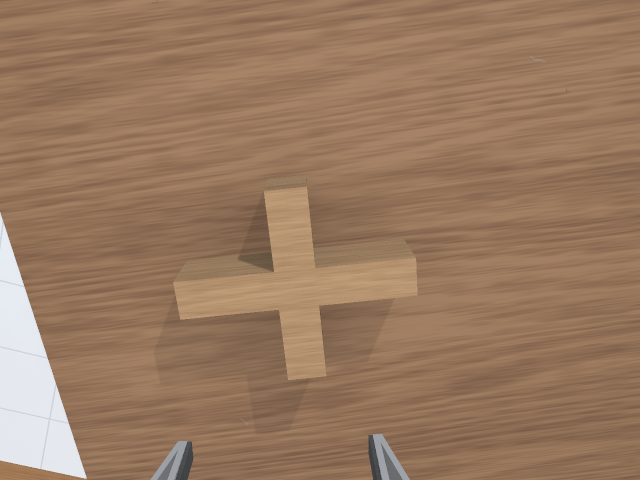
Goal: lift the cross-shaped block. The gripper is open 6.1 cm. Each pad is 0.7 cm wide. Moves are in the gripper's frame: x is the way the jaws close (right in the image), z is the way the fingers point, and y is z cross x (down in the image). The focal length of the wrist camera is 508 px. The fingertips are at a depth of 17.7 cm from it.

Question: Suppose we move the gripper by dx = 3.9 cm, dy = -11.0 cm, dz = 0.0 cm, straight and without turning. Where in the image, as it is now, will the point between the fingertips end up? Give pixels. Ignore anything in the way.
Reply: [405, 122]

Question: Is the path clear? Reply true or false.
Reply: true
